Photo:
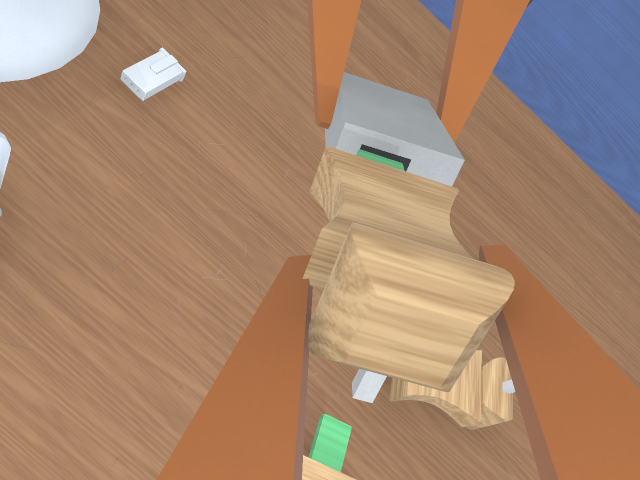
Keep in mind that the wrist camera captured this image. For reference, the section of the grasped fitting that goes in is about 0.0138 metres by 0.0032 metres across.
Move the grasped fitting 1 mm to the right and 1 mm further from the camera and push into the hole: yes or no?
Yes. It's already straight, so go ahead.

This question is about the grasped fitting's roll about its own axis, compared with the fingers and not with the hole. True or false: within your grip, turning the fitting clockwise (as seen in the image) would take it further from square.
True
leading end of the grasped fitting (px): (378, 160)
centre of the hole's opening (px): (383, 159)
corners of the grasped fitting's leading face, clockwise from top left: (359, 149), (401, 162), (397, 171), (355, 158)
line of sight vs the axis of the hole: 23 deg
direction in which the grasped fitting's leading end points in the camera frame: [0.03, -0.51, 0.86]
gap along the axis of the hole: 2 mm
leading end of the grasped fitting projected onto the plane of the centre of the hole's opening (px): (377, 157)
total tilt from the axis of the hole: 2 deg
